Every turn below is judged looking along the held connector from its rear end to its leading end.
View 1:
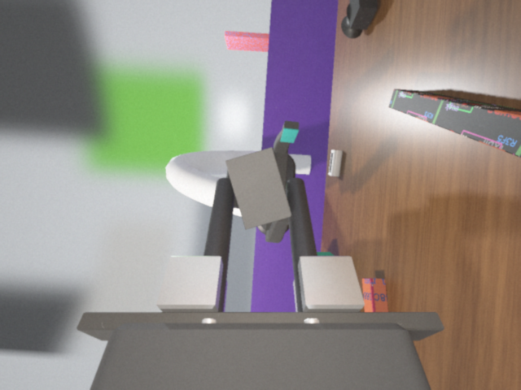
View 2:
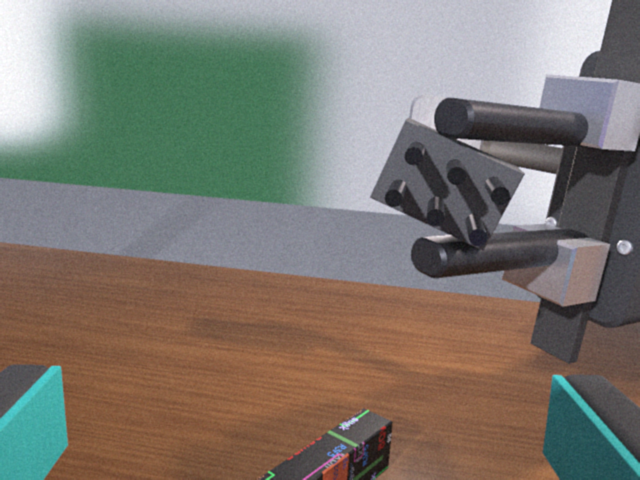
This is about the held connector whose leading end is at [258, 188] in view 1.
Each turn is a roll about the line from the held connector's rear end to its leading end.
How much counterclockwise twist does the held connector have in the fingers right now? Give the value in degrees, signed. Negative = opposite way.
16.3
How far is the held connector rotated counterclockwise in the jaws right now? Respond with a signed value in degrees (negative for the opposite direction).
16.3
